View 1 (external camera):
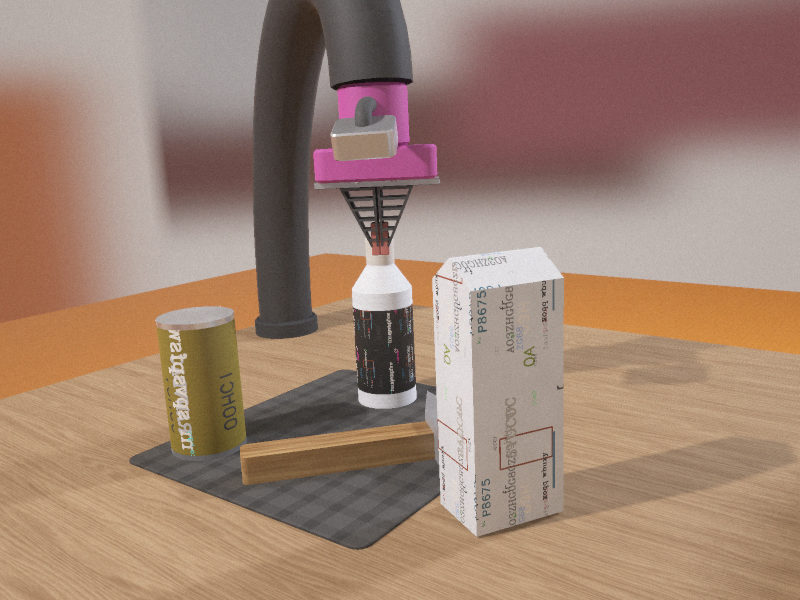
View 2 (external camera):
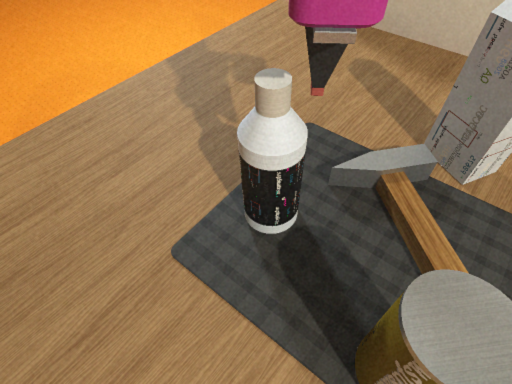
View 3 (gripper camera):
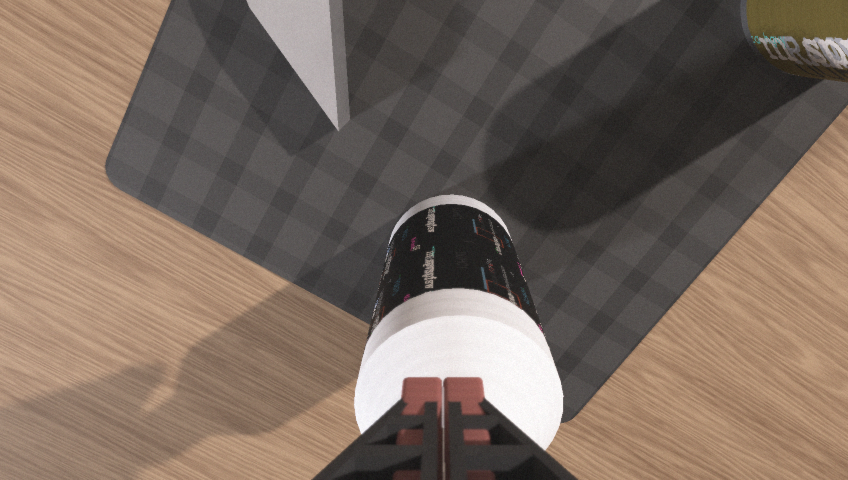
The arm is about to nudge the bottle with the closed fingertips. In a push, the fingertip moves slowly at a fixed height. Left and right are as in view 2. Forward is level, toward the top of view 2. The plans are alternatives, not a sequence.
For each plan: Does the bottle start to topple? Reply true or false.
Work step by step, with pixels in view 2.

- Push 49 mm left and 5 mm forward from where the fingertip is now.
Center of mass: (271, 169)
Path: (316, 89) to (252, 87)
The push is 157 mm up, and the edge of the base is 30 mm past the center of mass.
Tipping takes table friction over about 0.2, and most tables have more.
Answer: true

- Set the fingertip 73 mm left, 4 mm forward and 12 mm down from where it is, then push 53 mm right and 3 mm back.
Center of mass: (271, 169)
Path: (223, 102) to (289, 103)
The push is 145 mm up, and the edge of the base is 30 mm past the center of mass.
Tipping takes table friction over about 0.2, and most tables have more.
Answer: true
